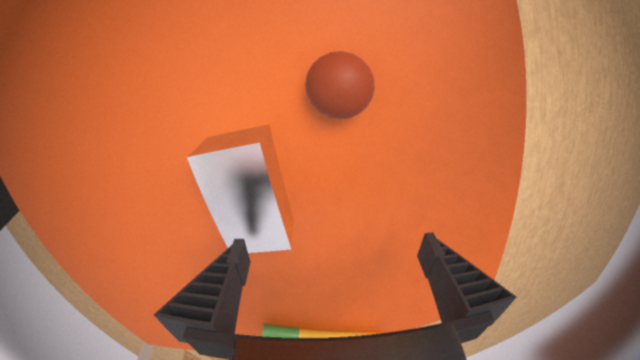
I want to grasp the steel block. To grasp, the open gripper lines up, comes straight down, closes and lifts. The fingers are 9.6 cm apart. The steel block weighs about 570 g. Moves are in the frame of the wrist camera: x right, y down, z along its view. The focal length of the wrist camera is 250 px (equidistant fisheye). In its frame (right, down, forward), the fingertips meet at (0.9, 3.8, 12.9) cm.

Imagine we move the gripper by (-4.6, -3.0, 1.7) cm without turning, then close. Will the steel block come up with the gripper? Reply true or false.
true
